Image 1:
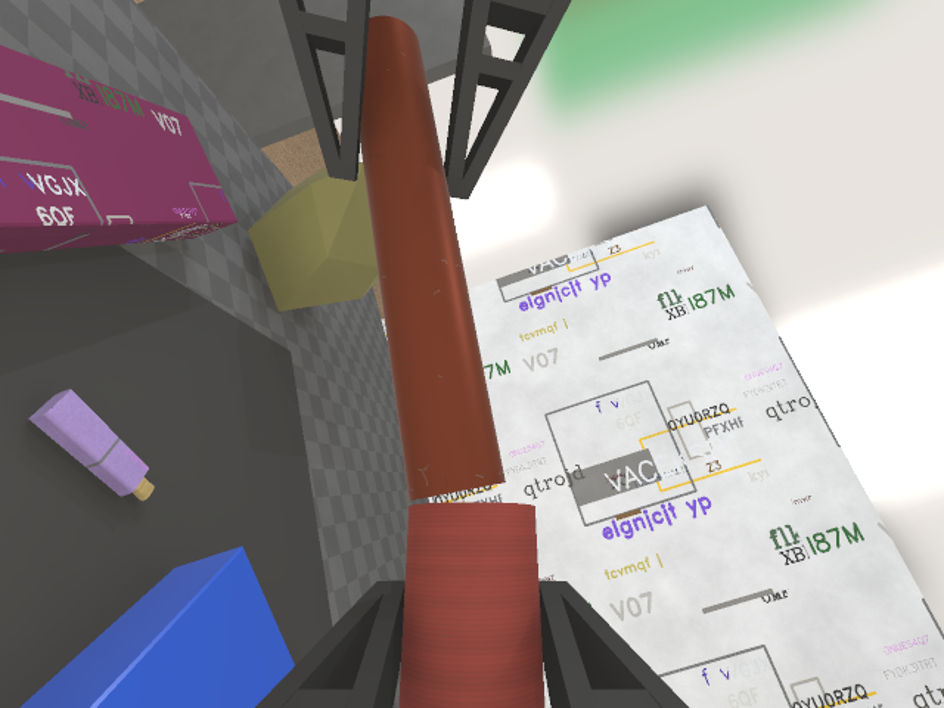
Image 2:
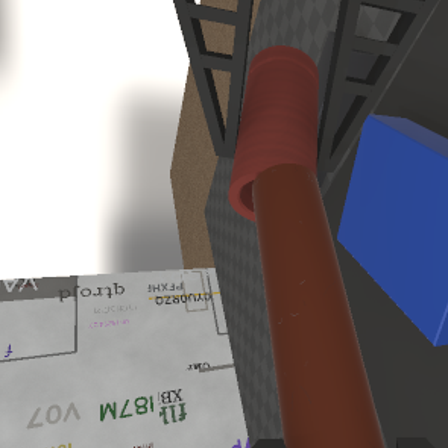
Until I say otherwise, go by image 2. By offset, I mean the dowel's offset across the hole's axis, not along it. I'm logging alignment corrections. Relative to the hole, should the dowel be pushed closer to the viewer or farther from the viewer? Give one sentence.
It should be pushed farther from the viewer.
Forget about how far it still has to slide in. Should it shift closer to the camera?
No
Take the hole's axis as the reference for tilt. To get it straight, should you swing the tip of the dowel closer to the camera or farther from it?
closer
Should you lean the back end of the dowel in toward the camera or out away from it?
away
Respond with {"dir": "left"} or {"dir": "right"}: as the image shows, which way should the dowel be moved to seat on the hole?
{"dir": "left"}
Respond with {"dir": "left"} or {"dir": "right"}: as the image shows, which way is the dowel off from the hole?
{"dir": "right"}
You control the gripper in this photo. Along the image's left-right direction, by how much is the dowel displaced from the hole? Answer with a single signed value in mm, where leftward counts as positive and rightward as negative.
-2.0 mm
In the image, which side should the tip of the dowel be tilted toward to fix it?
Right
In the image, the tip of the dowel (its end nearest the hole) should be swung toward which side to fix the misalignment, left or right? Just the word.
right
